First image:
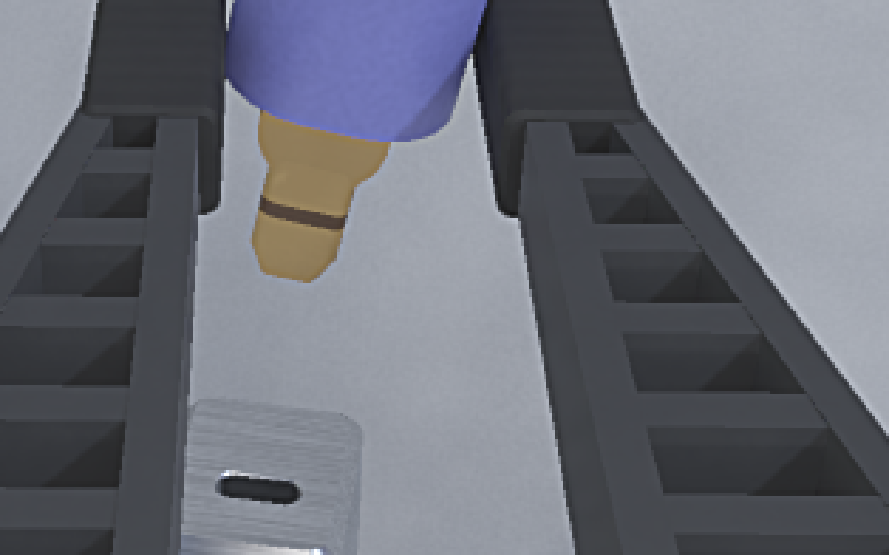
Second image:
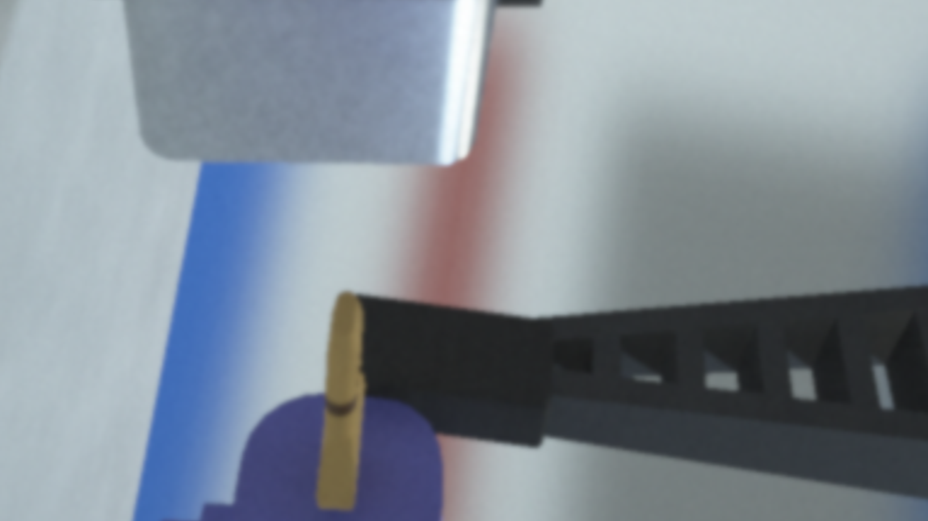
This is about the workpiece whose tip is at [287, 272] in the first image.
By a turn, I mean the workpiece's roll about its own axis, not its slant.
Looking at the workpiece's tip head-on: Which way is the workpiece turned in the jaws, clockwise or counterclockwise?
Counterclockwise

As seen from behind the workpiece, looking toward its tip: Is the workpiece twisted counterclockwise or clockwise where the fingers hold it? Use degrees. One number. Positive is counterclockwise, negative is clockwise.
-5.8
